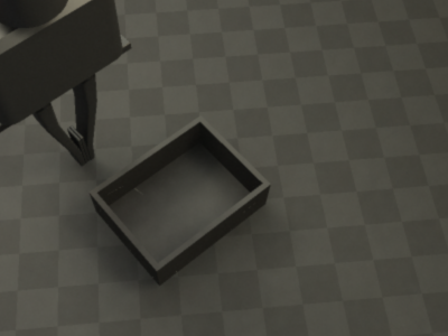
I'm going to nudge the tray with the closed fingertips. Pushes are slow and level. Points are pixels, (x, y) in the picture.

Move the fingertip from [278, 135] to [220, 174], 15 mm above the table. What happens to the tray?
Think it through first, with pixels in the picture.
In the picture, it goes mostly left.
The center of mass is at [180, 201].
The push's line passes through the center of mass.
Pushing left, through the center of mass, slides it with almost no turn.
Answer: It slides along with almost no turn.
